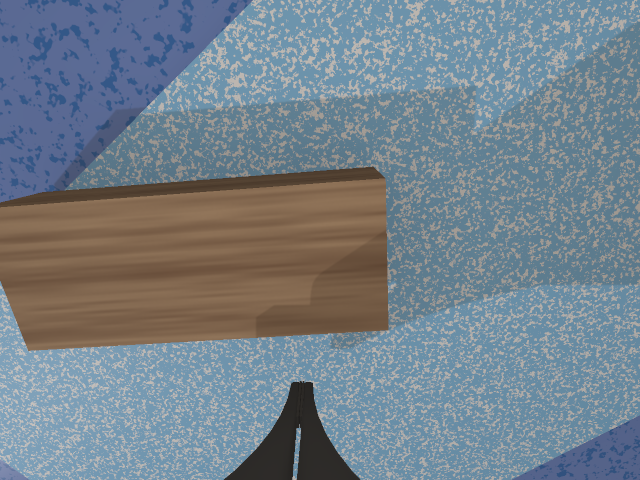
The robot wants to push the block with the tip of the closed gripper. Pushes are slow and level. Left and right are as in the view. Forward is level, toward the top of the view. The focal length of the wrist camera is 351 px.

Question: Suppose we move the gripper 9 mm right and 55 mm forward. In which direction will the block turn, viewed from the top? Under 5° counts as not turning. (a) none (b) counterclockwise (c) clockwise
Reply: b

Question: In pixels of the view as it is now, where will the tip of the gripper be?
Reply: (327, 253)

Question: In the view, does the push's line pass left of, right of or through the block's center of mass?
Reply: Right of it
